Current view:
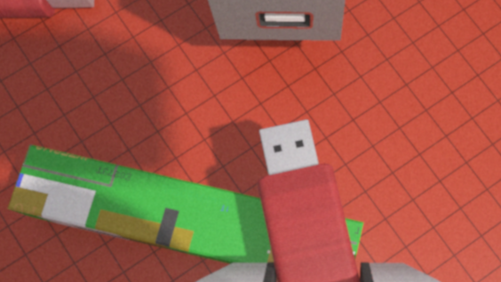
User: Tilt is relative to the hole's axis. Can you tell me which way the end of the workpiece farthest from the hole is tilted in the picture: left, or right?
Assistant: Right
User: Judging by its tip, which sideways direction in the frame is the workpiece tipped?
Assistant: Left
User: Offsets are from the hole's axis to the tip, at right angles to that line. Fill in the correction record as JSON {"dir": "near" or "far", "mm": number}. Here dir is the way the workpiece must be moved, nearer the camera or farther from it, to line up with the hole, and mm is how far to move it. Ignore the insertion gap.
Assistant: {"dir": "near", "mm": 3.0}
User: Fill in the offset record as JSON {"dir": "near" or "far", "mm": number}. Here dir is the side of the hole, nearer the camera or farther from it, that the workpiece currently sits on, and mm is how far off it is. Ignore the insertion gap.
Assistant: {"dir": "far", "mm": 3.0}
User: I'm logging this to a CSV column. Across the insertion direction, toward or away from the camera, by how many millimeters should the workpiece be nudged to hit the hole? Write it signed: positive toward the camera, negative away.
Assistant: 3.0
